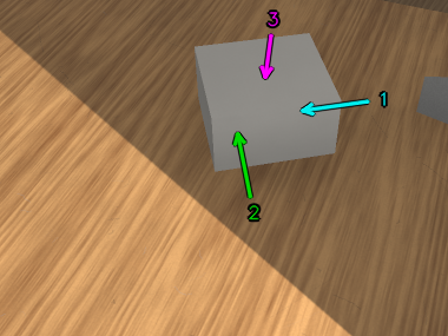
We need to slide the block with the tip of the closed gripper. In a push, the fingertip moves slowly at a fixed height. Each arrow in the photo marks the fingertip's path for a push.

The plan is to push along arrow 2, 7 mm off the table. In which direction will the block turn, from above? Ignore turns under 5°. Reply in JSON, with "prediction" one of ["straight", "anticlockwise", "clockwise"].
{"prediction": "clockwise"}

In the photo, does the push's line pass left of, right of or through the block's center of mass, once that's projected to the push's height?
Left of it

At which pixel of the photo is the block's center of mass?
(264, 99)

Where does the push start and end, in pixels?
From (250, 196) to (237, 134)
